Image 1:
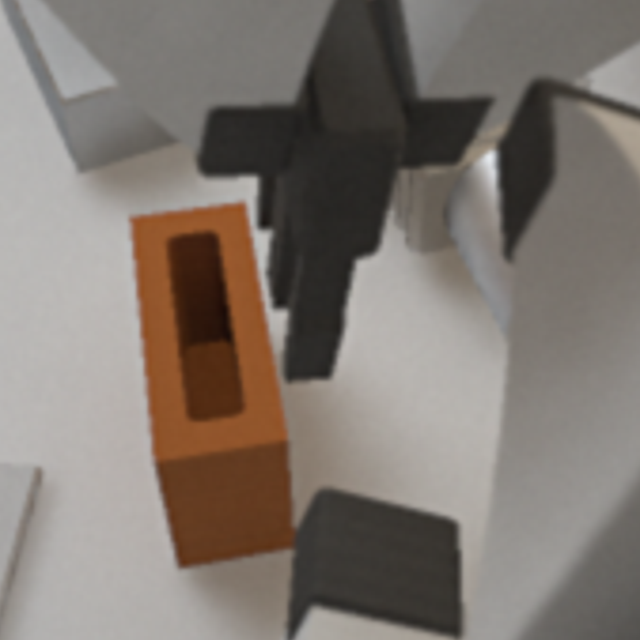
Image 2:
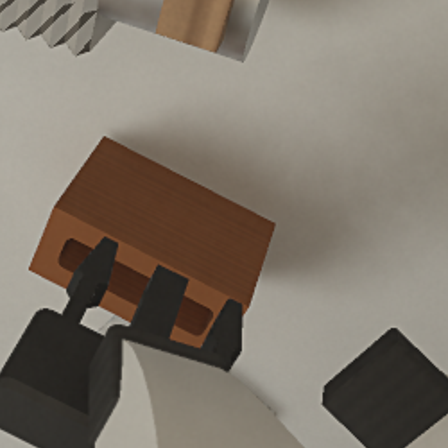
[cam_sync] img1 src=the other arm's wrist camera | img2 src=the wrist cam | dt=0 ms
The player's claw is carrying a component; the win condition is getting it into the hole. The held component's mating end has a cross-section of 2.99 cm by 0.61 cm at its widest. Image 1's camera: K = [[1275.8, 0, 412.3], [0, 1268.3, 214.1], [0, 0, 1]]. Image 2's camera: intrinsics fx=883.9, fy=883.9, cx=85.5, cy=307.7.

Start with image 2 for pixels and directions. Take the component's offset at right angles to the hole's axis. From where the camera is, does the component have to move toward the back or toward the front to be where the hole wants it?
back

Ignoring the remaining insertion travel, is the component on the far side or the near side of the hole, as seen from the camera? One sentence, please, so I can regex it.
It is on the near side.

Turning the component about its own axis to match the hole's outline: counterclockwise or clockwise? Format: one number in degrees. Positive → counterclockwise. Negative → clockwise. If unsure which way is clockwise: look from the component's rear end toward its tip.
0

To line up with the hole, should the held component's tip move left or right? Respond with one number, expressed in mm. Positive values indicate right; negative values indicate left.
-5

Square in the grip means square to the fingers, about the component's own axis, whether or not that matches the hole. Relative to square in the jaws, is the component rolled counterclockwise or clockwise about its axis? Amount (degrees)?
0 degrees

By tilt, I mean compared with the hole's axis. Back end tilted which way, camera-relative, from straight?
Toward the camera.
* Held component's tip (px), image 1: (292, 292)
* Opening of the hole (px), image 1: (203, 320)
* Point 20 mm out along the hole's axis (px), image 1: (189, 224)
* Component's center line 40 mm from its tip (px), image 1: (326, 64)
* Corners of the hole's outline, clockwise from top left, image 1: (164, 236), (218, 228), (247, 414), (186, 424)
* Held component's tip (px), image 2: (166, 283)
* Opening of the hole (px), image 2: (134, 287)
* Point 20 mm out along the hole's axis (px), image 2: (102, 352)
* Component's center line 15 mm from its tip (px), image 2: (149, 329)
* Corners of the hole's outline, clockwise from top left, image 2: (67, 235), (216, 312), (199, 338), (55, 264)
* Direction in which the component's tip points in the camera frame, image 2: [0.26, -0.51, 0.82]
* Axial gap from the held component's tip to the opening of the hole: 9 mm
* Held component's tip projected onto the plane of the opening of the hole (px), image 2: (179, 255)
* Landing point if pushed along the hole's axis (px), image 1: (294, 334)

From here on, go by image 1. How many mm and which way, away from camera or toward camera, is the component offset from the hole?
4 mm toward the camera.

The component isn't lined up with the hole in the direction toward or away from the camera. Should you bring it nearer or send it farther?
Farther
